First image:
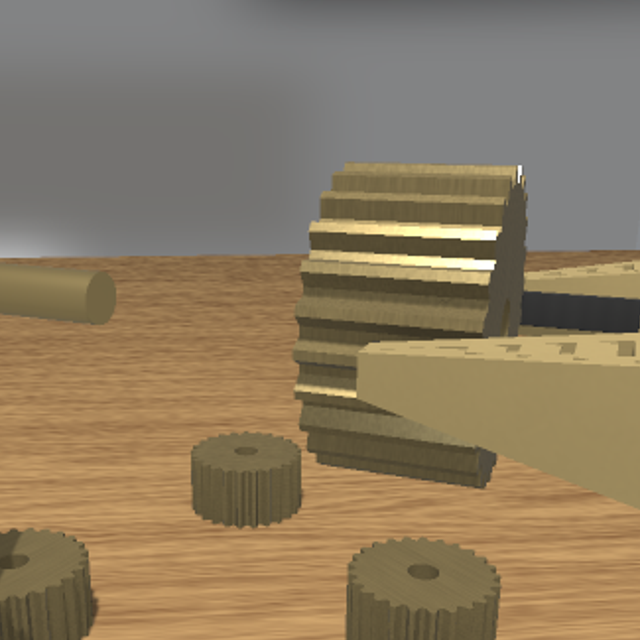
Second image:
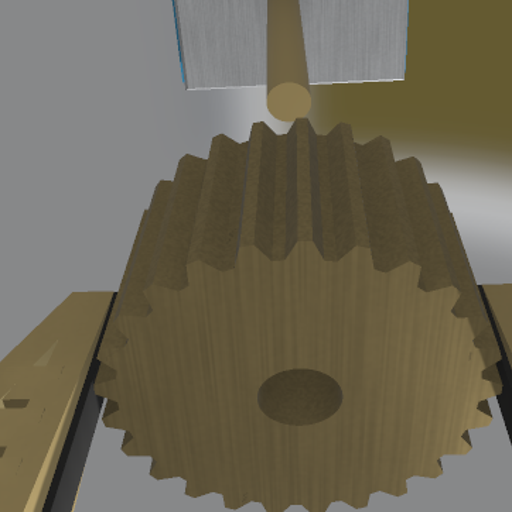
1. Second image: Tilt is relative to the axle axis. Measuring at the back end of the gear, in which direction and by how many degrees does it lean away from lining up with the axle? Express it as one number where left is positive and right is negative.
+2°
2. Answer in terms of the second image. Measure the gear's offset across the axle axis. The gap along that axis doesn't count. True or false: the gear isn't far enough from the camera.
False
